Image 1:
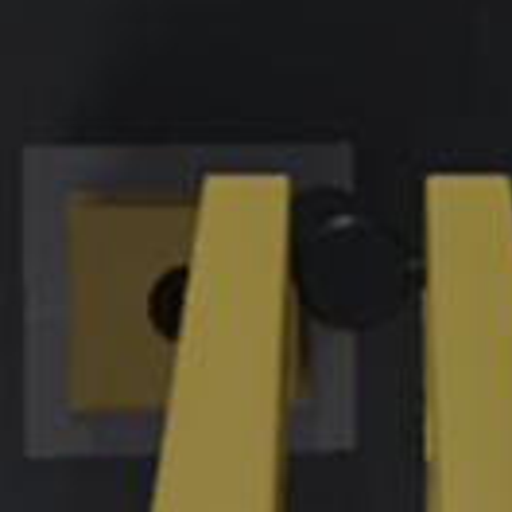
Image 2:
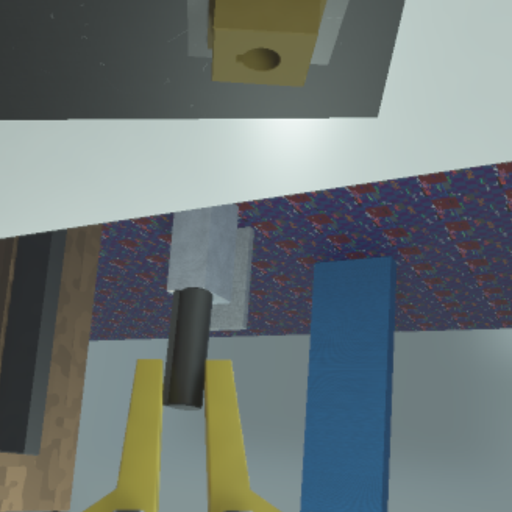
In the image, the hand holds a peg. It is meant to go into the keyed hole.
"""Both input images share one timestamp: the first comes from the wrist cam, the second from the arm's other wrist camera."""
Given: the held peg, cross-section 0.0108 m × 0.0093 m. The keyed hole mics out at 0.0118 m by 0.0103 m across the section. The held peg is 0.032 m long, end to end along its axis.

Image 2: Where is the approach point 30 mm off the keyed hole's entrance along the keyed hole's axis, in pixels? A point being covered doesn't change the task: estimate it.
[253, 163]
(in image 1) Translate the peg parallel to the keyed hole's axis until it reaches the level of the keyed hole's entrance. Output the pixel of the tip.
[288, 216]
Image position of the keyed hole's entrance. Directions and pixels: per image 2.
[261, 60]
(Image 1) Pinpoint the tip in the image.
[322, 234]
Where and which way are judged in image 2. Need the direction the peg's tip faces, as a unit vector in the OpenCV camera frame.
[0.11, -0.97, 0.23]
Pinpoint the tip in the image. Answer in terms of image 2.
[196, 292]
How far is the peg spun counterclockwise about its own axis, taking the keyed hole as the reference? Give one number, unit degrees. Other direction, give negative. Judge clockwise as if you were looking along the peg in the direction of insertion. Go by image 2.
-1
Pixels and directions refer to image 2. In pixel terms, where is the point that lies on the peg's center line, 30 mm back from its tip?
[185, 400]
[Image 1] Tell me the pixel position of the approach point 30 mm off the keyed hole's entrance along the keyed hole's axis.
[191, 324]
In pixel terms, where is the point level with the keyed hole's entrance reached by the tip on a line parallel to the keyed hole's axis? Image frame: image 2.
[215, 79]
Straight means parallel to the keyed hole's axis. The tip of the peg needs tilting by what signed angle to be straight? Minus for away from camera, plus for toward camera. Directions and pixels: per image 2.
+4°
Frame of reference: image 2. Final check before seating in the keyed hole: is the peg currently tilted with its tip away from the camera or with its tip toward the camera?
It is tilted with its tip 4° away from the camera.
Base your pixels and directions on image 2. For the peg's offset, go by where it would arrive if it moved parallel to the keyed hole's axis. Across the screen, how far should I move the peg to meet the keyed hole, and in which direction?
12.3 mm to the right
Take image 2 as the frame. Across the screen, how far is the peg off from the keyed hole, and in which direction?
12.3 mm to the left
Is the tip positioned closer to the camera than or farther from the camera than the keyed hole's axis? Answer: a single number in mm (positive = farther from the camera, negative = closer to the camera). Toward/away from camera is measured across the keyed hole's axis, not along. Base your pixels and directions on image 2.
10.6
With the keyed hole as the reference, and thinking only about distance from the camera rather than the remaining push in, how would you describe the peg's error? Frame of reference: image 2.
Further from the camera than the target
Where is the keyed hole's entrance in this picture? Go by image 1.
[190, 306]
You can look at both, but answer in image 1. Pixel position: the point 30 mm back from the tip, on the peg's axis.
[352, 272]
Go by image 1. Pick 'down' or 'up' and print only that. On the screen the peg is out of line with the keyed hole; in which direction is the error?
up
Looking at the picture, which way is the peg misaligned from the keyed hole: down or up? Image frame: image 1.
Up
